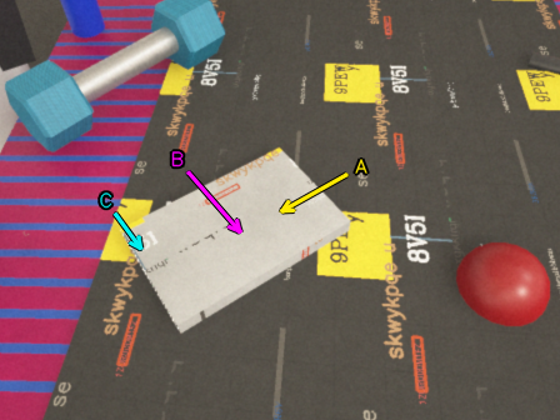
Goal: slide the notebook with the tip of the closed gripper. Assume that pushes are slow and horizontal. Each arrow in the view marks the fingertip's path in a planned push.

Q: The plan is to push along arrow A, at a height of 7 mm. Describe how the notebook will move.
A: It slides along with almost no turn.
